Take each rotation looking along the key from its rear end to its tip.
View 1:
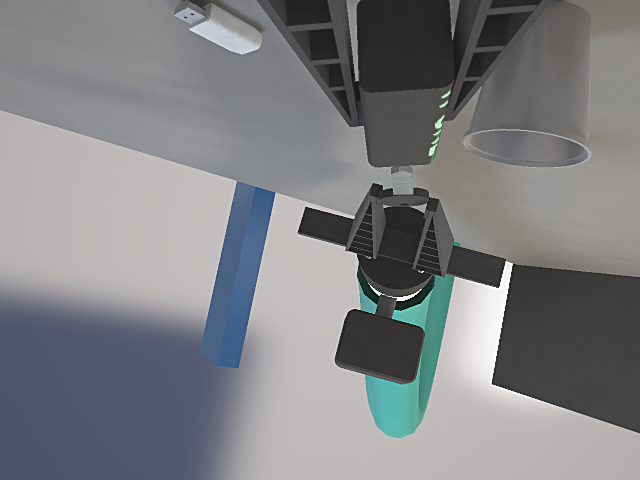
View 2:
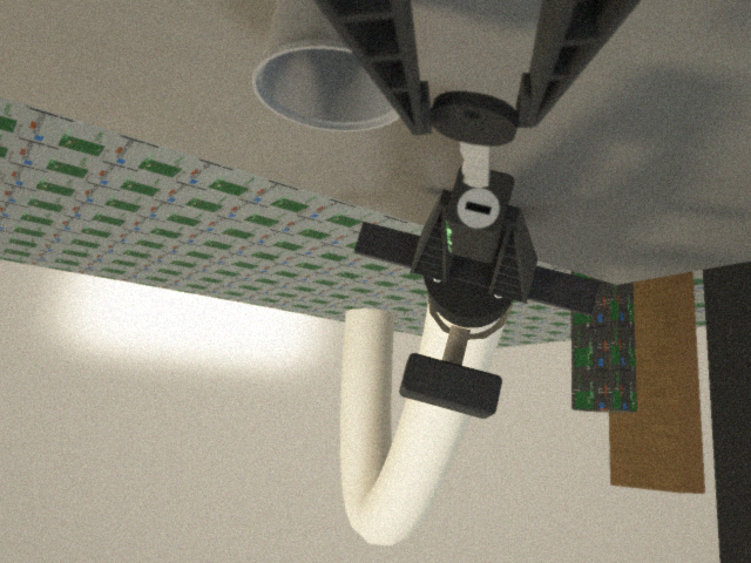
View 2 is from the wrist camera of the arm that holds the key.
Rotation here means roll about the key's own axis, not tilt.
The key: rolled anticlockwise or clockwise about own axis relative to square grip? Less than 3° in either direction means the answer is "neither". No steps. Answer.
clockwise
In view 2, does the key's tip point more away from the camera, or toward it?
away
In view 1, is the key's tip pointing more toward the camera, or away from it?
toward
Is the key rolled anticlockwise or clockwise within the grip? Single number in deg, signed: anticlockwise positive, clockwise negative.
-15
